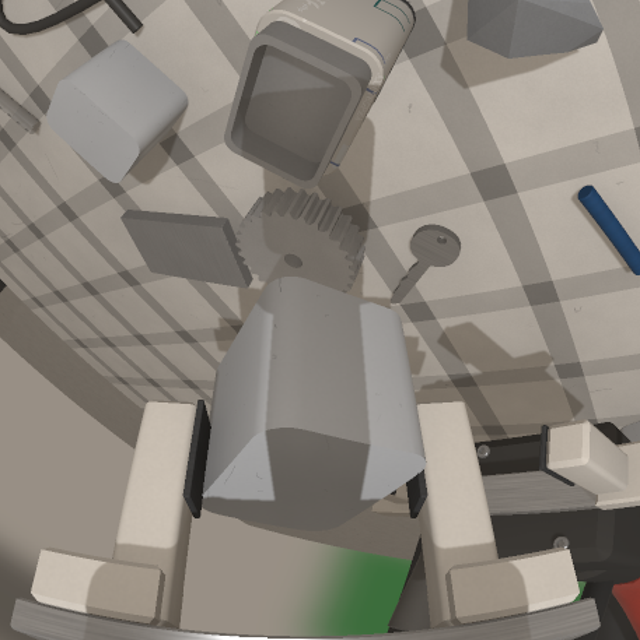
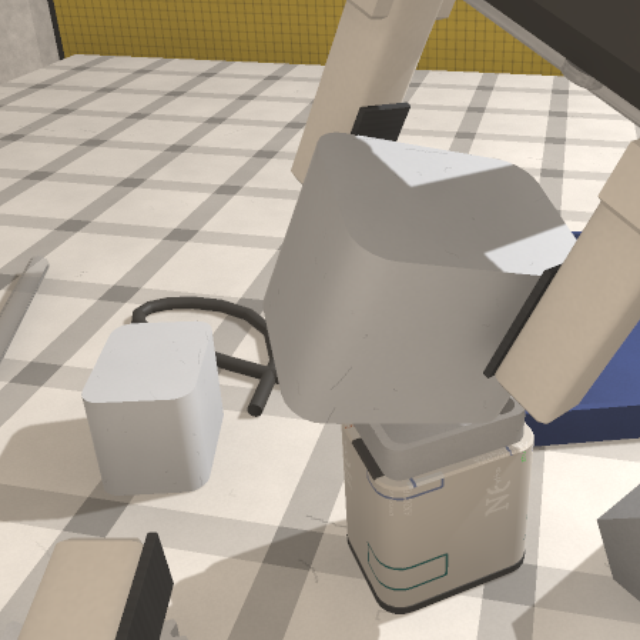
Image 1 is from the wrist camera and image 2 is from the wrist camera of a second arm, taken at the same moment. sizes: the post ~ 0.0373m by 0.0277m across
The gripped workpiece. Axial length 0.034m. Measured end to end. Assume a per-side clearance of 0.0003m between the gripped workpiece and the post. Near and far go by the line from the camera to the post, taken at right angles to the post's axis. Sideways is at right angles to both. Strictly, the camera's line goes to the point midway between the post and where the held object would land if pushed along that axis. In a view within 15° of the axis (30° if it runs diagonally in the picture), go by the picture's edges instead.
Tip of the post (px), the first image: (285, 117)
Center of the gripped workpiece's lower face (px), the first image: (303, 352)
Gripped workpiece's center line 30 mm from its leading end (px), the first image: (303, 470)
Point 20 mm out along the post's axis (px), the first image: (249, 164)
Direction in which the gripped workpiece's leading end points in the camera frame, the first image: [0.00, -0.59, 0.80]
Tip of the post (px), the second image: (436, 398)
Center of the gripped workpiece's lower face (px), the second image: (382, 354)
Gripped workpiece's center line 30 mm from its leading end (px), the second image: (444, 225)
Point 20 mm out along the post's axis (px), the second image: (437, 328)
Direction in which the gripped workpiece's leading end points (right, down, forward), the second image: [-0.35, 0.75, 0.56]
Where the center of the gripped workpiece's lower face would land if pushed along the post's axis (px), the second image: (385, 513)
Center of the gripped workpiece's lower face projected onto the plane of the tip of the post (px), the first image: (354, 237)
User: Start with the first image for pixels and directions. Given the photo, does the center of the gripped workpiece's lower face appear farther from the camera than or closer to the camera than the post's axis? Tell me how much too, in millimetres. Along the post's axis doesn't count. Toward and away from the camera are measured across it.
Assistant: Farther, 25.0 mm
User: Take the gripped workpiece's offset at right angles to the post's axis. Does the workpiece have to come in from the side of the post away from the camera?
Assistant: Yes
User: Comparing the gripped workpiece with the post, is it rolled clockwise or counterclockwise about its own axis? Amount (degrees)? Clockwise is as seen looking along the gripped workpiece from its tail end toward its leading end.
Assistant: Clockwise, 6 deg
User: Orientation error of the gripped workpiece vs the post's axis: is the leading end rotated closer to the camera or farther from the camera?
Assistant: Farther
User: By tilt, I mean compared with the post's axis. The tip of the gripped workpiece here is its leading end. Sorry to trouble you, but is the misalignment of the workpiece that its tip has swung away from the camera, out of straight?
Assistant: Yes
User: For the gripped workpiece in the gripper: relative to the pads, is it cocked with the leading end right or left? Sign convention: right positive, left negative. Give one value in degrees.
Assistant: 0
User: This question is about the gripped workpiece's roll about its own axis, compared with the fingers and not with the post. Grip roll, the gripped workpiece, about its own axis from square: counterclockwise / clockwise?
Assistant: Clockwise
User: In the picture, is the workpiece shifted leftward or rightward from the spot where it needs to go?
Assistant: It's shifted rightward.
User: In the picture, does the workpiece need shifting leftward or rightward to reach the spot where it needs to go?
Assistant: It needs shifting leftward.
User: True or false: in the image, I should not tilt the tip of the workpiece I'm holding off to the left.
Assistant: True
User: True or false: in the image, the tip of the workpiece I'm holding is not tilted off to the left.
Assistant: False
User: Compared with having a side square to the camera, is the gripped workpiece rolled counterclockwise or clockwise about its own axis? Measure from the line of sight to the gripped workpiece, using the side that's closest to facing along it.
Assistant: Clockwise
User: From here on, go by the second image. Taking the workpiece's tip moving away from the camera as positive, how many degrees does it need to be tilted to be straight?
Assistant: -9°
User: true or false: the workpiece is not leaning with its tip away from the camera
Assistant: false
